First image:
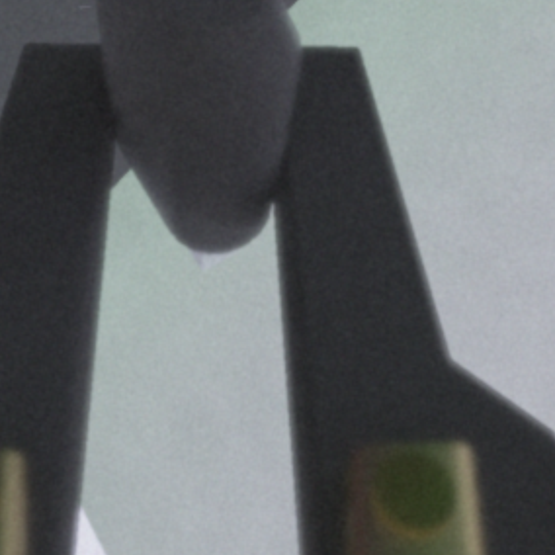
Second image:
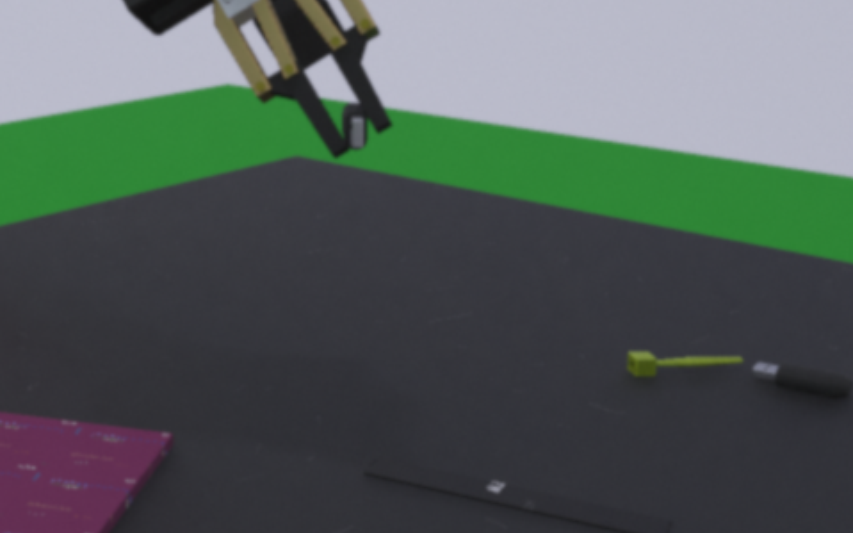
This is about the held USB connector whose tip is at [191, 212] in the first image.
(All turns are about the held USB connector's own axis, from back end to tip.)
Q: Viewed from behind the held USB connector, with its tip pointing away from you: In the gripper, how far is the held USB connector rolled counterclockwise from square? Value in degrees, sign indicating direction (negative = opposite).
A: 31
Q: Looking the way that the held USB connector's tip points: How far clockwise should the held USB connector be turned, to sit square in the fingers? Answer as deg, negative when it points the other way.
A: 31
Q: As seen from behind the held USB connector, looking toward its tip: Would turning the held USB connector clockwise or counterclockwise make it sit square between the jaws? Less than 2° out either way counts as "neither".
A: Clockwise
